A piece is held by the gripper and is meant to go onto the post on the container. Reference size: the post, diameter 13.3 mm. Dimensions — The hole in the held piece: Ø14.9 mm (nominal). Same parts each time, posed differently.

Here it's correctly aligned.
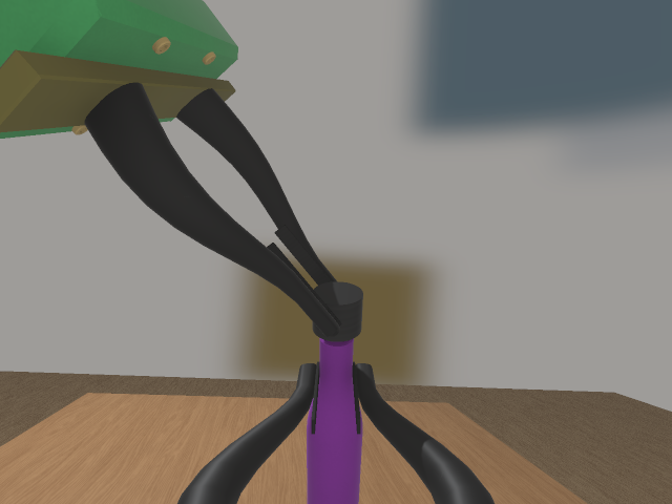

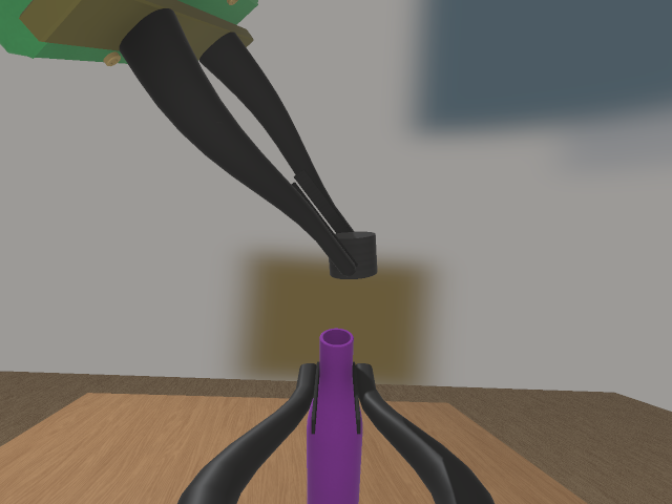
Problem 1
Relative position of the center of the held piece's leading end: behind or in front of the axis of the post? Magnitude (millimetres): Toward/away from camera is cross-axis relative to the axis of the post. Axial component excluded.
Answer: 12 mm behind
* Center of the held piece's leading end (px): [353, 273]
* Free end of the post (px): [336, 337]
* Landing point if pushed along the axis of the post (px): [351, 321]

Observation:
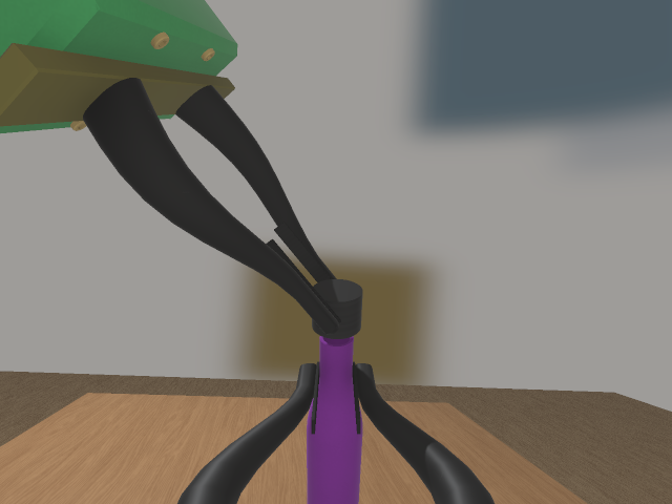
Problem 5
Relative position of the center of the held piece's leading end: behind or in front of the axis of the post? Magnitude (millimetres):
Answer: 0 mm
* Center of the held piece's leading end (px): [336, 325]
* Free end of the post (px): [336, 337]
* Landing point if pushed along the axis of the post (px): [336, 337]

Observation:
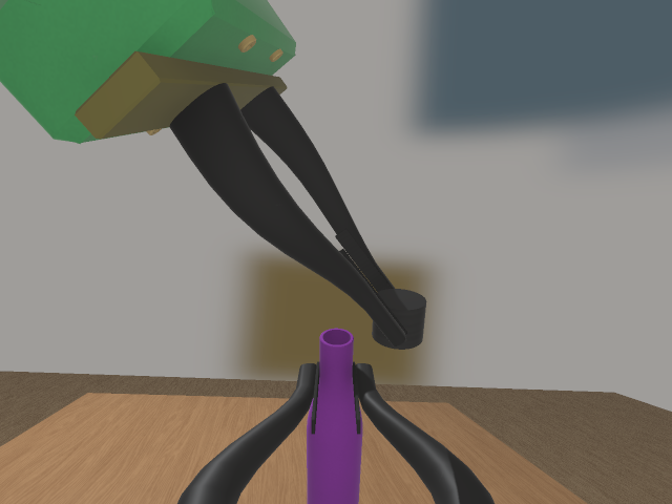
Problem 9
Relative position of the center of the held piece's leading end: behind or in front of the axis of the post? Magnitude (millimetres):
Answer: 2 mm in front
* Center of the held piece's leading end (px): [397, 336]
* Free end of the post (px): [336, 337]
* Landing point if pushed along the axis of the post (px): [396, 344]

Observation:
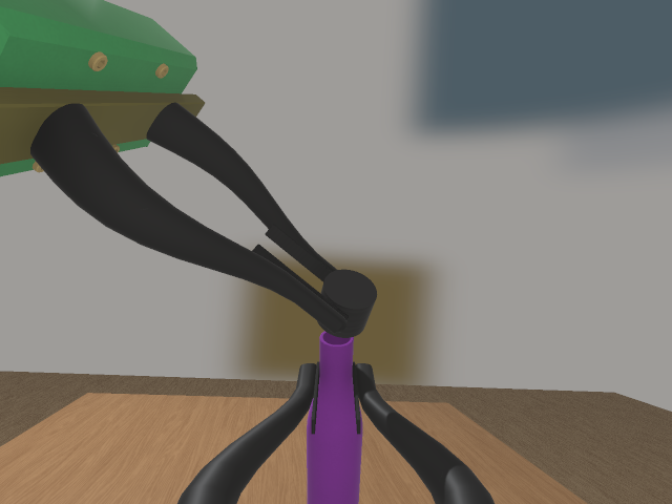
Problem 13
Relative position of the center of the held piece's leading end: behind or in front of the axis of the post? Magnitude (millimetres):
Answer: 5 mm in front
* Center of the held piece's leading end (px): [340, 317]
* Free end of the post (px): [336, 337]
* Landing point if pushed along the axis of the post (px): [340, 344]

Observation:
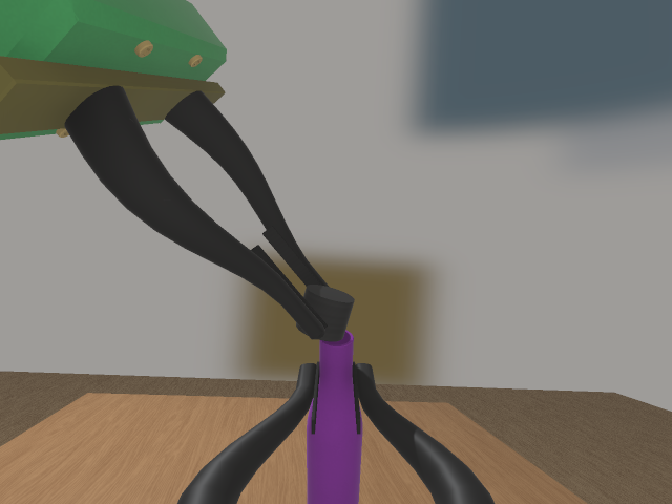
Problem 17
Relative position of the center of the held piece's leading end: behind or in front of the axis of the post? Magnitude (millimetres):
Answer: 1 mm in front
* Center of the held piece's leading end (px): [319, 330]
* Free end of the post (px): [336, 337]
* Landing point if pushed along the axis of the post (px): [319, 338]

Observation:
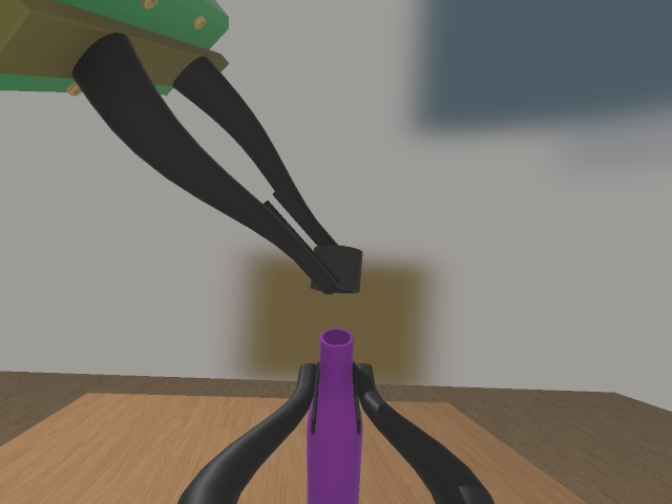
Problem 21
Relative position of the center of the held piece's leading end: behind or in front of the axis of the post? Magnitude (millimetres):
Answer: 2 mm behind
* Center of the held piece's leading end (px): [334, 290]
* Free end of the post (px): [336, 337]
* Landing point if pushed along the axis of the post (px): [333, 333]

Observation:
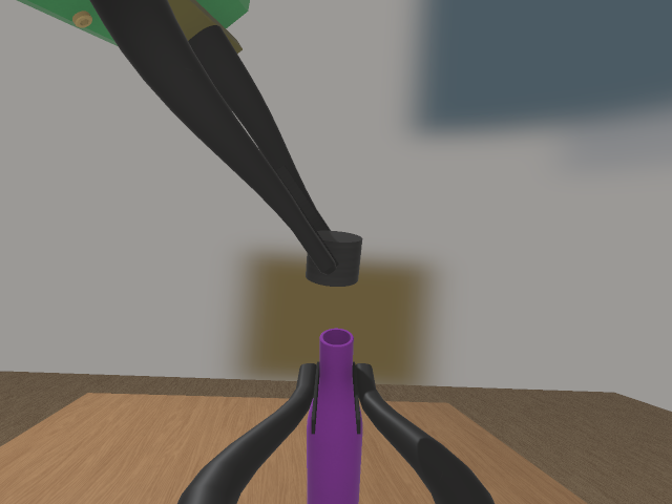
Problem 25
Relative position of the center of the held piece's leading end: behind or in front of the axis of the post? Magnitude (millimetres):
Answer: 3 mm in front
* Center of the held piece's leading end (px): [331, 278]
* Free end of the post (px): [336, 337]
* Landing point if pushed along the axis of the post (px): [330, 341]
